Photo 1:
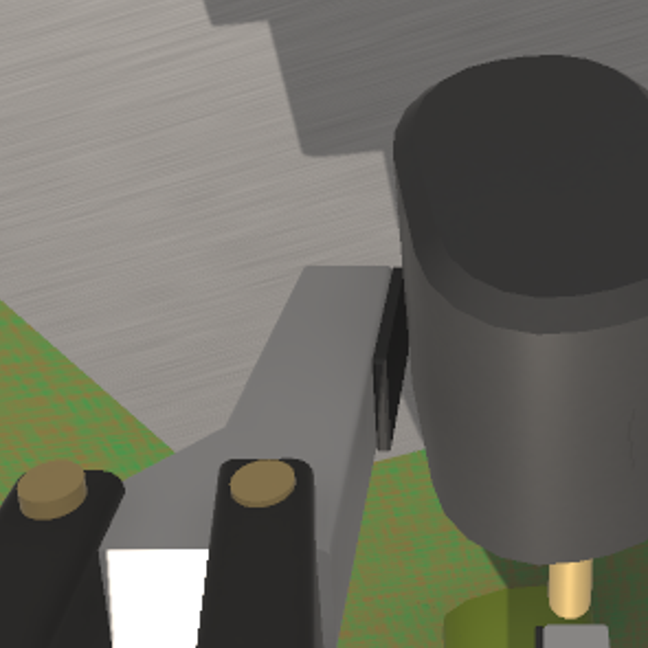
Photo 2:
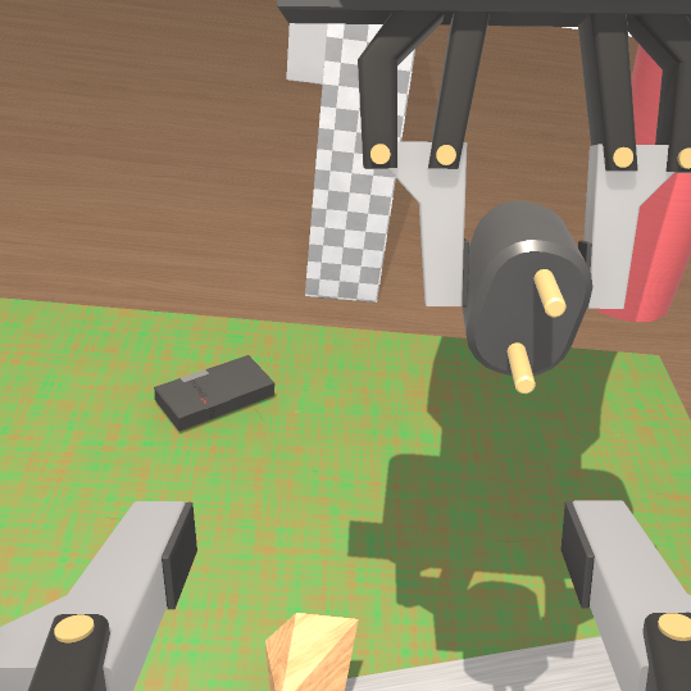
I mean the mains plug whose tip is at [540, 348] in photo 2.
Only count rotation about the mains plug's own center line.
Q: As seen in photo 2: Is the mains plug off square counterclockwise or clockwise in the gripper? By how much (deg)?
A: 14° clockwise

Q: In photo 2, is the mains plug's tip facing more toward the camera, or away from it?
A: Toward
